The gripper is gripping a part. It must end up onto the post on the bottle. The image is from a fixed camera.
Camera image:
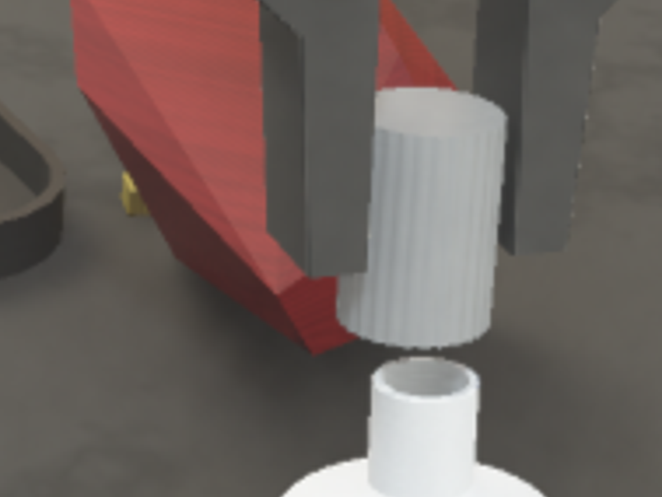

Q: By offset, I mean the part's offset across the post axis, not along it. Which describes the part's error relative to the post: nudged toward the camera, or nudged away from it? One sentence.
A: It's nudged away from the camera.

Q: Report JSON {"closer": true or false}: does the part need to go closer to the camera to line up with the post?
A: {"closer": true}

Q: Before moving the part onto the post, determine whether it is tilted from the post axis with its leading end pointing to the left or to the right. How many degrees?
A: left, 1°

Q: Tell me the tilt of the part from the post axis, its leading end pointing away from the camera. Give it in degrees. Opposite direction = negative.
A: -1

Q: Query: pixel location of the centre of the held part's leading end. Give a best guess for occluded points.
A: x=413, y=317

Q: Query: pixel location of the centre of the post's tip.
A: x=425, y=378

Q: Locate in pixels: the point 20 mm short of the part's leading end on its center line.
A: x=427, y=130

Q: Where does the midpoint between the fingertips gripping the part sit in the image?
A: x=417, y=240

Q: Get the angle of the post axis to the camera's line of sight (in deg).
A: 66°

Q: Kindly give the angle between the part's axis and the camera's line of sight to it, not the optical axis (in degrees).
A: 68°

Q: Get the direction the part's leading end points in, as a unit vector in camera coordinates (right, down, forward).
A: [-0.09, 0.97, 0.21]

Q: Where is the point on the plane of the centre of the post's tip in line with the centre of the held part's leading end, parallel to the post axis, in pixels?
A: x=410, y=361

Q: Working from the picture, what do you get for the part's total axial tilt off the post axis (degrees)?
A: 1°
